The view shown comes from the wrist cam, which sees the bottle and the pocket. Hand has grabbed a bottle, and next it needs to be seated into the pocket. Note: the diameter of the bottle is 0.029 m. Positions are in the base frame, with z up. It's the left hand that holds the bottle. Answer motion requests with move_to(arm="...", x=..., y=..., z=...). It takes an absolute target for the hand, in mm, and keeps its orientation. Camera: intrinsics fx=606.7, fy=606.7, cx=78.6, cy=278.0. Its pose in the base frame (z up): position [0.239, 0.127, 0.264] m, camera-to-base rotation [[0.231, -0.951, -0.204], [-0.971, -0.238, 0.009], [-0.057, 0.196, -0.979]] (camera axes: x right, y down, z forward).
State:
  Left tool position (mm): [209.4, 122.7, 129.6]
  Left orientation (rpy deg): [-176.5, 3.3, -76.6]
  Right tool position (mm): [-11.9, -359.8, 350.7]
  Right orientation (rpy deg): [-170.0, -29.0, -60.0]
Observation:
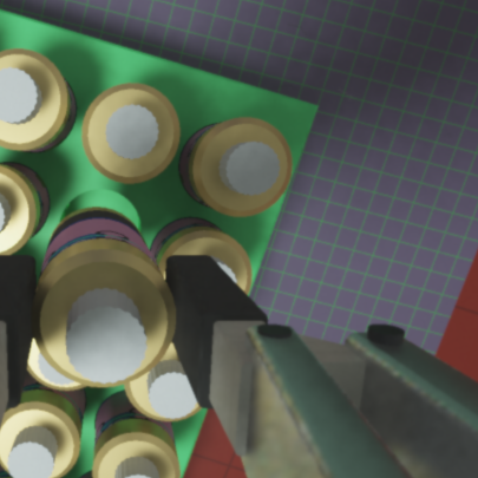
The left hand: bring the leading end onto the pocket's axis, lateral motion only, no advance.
move_to(arm="left", x=211.2, y=123.1, z=129.6)
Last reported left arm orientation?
[-176.5, 3.3, -76.6]
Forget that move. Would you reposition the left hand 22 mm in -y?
move_to(arm="left", x=209.4, y=100.7, z=129.6)
